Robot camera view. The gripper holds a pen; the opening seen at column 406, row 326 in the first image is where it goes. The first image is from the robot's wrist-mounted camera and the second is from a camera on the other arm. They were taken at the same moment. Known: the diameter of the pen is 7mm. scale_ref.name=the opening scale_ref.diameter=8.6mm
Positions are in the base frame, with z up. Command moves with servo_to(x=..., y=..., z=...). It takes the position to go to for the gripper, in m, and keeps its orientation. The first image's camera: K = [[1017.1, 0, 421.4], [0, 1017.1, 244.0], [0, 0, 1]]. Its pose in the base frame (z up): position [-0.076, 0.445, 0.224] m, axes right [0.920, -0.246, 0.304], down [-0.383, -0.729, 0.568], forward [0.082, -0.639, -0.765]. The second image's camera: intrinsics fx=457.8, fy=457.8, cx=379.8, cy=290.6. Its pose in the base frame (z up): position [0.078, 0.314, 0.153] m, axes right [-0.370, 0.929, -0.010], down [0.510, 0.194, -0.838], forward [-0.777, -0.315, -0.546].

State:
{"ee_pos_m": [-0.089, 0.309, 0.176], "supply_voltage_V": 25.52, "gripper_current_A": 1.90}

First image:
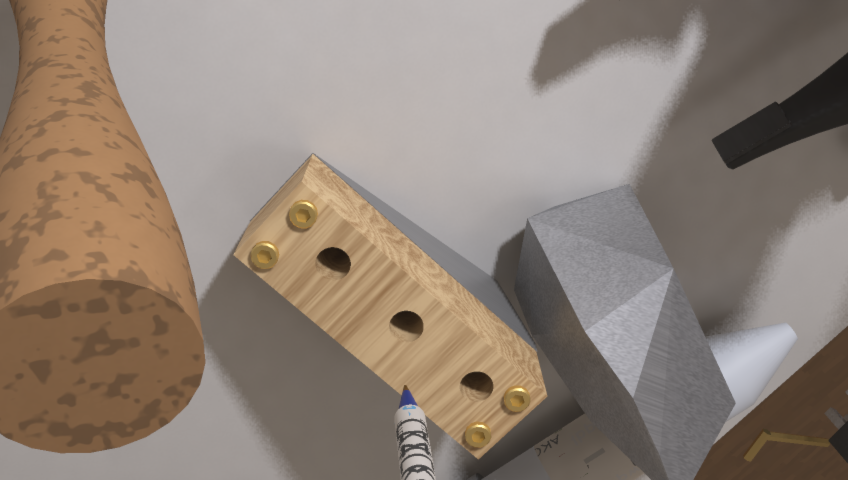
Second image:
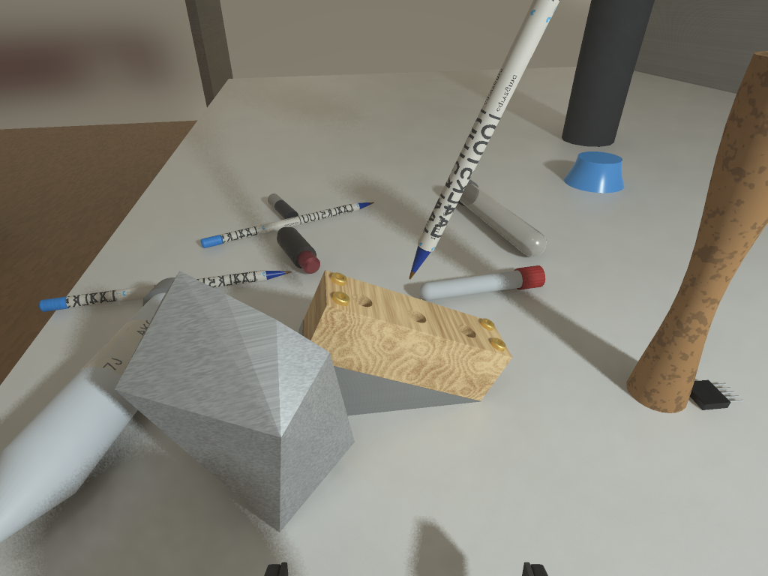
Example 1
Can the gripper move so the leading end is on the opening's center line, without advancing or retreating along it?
servo_to(x=-0.085, y=0.319, z=0.173)
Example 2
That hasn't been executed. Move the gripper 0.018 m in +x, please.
servo_to(x=-0.071, y=0.309, z=0.176)
